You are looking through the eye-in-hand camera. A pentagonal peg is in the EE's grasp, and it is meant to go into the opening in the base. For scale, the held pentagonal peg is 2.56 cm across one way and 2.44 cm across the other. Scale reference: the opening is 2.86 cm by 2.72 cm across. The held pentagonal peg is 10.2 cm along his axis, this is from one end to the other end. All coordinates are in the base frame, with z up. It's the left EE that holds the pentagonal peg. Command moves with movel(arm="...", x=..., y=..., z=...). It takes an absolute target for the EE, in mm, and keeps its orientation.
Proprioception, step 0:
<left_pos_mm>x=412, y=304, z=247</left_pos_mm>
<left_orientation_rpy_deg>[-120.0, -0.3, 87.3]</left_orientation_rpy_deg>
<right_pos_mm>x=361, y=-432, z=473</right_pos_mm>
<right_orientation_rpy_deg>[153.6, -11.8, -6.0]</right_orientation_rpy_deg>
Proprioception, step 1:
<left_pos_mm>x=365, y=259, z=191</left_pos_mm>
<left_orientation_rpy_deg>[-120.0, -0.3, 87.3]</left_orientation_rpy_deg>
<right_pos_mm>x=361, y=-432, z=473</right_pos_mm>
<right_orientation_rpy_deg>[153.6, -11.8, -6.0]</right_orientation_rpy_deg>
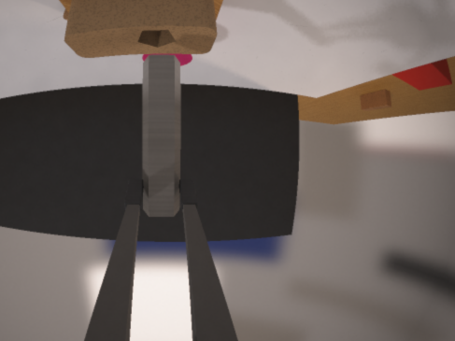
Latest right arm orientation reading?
[153.6, -11.8, -6.0]

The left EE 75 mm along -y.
movel(arm="left", x=365, y=184, z=191)
